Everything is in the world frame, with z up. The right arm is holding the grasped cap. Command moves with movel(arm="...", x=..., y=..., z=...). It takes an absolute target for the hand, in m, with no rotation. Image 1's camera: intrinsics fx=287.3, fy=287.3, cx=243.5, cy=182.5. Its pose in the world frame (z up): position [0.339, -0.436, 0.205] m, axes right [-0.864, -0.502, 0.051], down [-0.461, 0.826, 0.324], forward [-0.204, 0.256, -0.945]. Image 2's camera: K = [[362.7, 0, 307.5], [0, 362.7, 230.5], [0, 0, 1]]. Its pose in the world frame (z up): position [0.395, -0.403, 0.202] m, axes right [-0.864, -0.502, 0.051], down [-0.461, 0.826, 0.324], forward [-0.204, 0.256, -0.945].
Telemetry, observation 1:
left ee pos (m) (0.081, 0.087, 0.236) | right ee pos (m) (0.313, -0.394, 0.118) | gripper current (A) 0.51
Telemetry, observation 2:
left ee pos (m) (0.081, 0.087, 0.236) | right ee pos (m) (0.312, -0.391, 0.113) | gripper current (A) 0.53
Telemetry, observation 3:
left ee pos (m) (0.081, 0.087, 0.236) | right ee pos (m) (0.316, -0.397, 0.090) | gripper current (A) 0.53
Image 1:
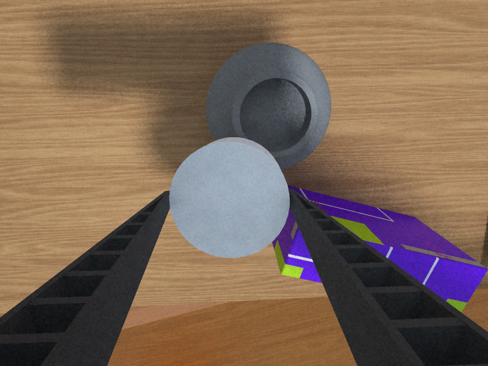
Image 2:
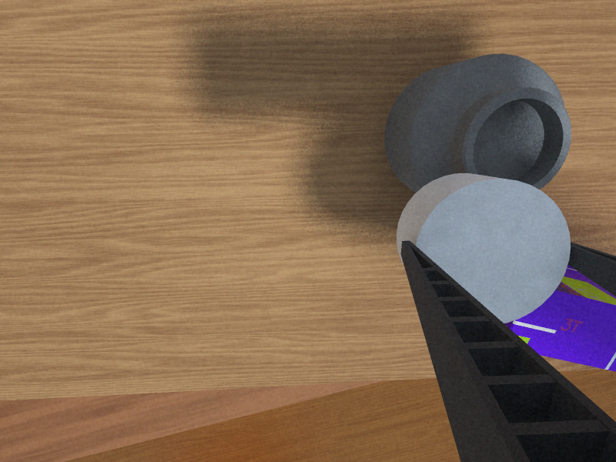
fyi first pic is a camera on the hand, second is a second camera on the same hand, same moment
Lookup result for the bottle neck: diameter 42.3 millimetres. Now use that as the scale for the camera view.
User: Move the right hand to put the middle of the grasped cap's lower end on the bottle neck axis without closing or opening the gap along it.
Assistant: movel(arm="right", x=0.315, y=-0.437, z=0.090)
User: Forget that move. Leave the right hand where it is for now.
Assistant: movel(arm="right", x=0.316, y=-0.397, z=0.090)
